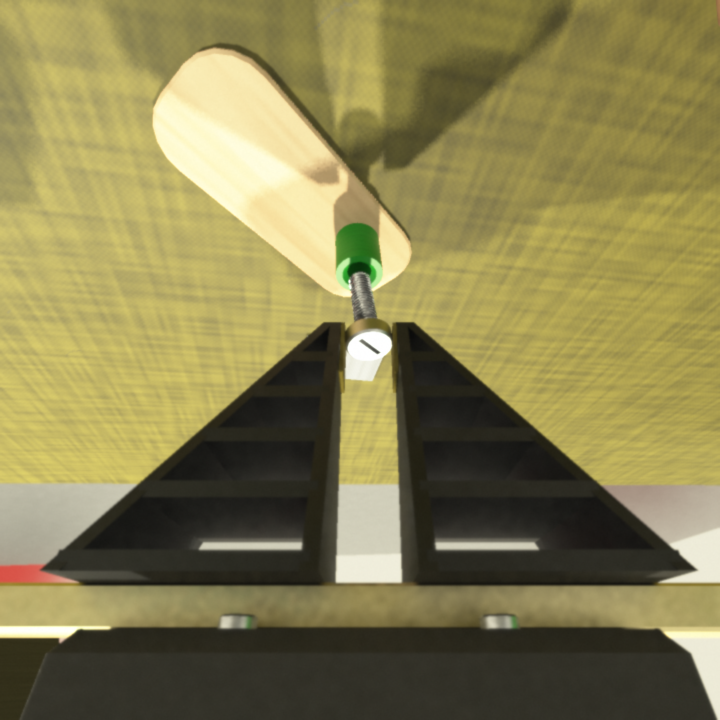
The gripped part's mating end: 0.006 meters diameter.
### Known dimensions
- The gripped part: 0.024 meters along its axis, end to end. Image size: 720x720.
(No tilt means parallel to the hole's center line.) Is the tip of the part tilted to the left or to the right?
The tip is tilted to the left.
